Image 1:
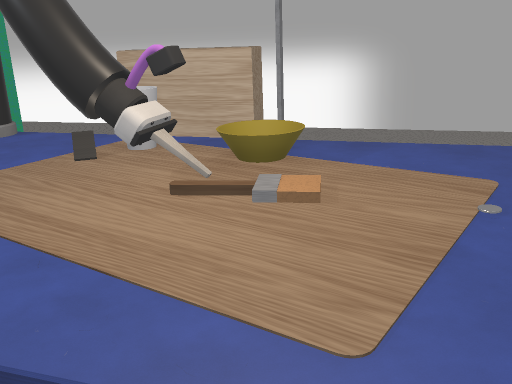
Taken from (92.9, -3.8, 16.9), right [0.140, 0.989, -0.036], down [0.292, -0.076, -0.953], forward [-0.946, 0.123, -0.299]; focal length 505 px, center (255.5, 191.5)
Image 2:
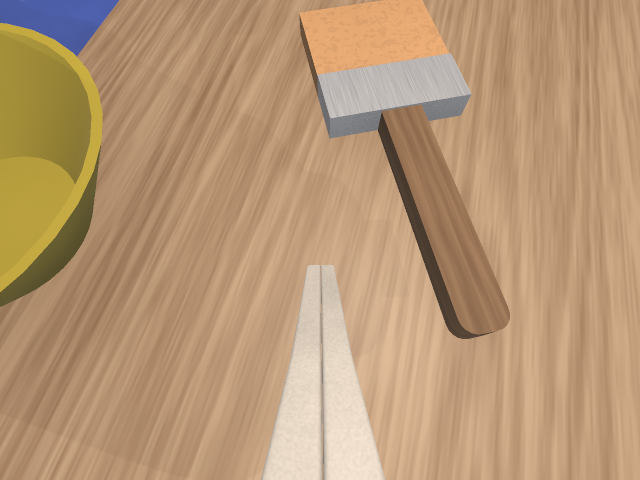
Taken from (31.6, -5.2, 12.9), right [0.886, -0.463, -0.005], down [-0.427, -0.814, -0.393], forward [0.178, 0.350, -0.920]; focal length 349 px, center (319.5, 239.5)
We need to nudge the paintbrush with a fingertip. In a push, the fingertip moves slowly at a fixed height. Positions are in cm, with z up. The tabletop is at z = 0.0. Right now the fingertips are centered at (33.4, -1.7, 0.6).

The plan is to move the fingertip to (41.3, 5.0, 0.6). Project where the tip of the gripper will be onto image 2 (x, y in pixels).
(401, 80)

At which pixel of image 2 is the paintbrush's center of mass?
(394, 104)

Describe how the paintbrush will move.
It slides along with almost no turn.
